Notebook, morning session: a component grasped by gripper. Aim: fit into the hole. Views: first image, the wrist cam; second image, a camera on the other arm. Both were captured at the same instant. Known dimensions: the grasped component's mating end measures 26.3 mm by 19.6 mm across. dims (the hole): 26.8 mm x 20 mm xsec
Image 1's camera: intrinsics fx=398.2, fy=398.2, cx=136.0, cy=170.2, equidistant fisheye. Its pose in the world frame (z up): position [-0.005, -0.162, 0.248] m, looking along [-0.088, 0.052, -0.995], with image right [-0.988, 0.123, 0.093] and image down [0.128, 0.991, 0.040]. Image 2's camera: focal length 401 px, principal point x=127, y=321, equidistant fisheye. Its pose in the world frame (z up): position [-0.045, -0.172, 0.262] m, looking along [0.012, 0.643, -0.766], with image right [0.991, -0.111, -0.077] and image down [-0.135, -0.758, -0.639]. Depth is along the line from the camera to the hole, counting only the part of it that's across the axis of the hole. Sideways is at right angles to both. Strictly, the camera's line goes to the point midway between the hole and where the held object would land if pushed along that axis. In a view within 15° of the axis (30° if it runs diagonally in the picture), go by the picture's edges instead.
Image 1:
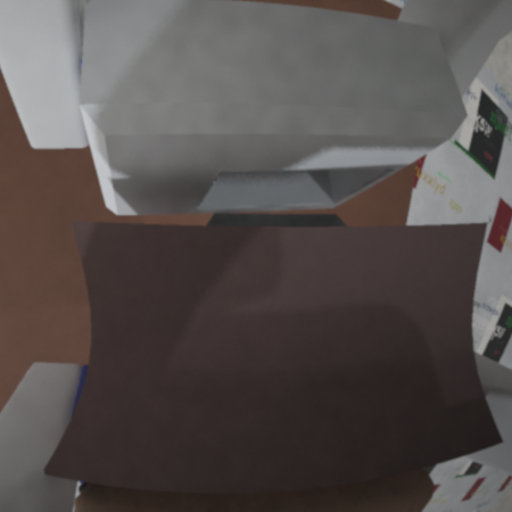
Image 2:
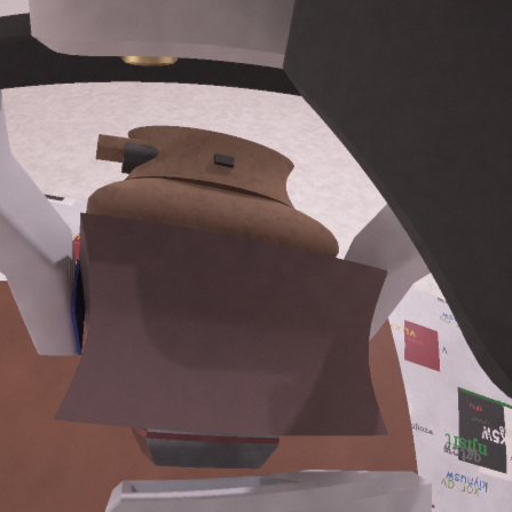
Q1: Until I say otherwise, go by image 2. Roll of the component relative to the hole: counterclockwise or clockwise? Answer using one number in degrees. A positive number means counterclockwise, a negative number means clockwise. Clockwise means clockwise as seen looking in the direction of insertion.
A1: 7

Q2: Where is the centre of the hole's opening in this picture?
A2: x=206, y=484

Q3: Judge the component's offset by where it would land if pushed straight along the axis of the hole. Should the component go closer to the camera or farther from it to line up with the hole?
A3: Closer

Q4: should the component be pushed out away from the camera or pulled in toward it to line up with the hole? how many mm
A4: pulled in toward the camera, 11 mm

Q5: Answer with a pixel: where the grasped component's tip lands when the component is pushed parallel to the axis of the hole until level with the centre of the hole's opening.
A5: x=198, y=479

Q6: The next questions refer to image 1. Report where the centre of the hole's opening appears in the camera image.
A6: x=290, y=191

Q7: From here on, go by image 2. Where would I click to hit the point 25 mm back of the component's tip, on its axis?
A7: x=208, y=343

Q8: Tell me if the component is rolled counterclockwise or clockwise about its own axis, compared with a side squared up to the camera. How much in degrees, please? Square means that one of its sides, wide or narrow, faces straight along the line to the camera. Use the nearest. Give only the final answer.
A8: 18° counterclockwise

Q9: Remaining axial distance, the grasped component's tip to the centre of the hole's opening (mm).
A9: 4 mm

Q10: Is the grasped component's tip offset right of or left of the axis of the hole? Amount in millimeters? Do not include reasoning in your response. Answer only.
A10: 2 mm left

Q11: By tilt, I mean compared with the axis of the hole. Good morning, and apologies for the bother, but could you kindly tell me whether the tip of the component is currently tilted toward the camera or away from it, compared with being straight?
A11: Away

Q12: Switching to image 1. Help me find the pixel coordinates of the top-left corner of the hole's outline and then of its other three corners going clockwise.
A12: x=223, y=173, x=391, y=170, x=333, y=204, x=198, y=209

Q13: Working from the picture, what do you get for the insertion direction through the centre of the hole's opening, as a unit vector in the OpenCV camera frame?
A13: [-0.02, -0.95, 0.32]

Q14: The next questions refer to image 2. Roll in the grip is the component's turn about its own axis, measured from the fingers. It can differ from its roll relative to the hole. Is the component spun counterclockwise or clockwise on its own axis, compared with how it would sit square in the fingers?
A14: counterclockwise

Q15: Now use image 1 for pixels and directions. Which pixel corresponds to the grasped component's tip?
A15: x=268, y=229

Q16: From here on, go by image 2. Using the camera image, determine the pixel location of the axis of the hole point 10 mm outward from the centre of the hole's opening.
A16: x=205, y=429

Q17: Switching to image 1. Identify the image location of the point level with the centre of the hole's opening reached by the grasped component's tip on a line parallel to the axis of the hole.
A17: x=266, y=208

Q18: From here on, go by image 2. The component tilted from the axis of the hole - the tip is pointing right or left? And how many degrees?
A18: 7° left

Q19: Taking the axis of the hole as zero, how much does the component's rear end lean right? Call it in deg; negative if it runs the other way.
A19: 7

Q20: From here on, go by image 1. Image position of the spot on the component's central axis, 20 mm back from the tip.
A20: x=269, y=339

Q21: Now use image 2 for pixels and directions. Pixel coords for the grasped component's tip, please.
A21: x=197, y=461

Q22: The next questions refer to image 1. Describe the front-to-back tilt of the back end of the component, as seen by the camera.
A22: Leaning toward the camera

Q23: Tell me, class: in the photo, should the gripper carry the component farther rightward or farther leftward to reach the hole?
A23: It should carry it farther rightward.

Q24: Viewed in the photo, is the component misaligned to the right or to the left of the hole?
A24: Left
